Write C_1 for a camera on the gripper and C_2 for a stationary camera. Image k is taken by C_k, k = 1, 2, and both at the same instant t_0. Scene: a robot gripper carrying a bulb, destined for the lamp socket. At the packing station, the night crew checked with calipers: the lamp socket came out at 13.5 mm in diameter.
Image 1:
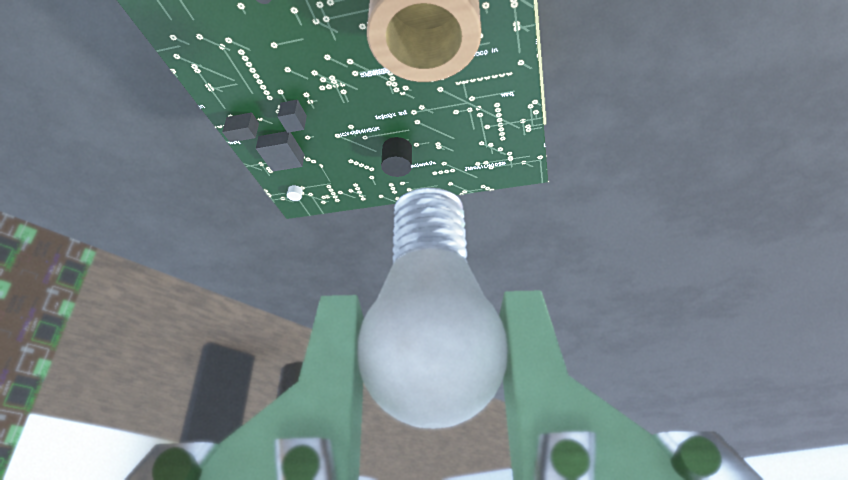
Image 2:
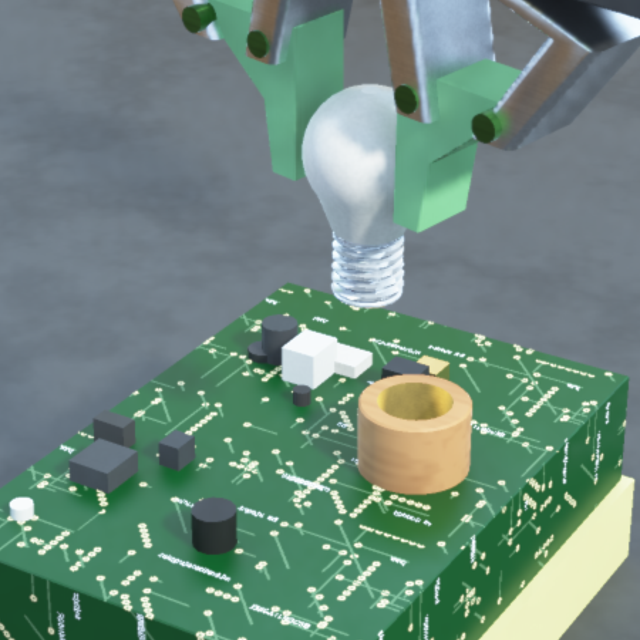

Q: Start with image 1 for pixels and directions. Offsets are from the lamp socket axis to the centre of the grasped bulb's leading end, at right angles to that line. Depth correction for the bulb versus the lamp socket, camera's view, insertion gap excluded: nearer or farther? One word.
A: nearer
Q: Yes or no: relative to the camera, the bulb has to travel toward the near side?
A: Yes
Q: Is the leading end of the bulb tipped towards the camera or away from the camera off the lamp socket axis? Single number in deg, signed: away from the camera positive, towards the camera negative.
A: -1
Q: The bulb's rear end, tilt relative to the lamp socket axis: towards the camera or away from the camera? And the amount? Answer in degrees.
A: away, 1°
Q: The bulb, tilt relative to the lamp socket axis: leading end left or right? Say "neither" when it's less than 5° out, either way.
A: neither
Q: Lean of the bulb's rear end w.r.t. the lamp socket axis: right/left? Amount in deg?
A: right, 1°
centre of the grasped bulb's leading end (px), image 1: (428, 207)
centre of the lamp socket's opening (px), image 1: (423, 38)
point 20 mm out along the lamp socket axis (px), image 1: (422, 118)
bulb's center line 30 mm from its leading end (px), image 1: (433, 379)
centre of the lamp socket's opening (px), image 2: (415, 401)
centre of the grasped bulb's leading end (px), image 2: (367, 292)
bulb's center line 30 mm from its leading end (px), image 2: (370, 127)
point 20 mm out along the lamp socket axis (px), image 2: (418, 300)
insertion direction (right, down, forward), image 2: [-0.01, 0.89, 0.45]
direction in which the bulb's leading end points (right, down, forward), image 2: [-0.02, 0.88, 0.48]
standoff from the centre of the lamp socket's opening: 26.9 mm
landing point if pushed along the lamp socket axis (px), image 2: (365, 431)
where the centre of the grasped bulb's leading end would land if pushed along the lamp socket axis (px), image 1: (429, 98)
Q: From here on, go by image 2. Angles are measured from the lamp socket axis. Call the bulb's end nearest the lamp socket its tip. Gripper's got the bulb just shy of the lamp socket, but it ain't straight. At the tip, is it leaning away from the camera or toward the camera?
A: Away
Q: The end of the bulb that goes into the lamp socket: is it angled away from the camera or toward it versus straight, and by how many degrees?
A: Away from the camera, 2°
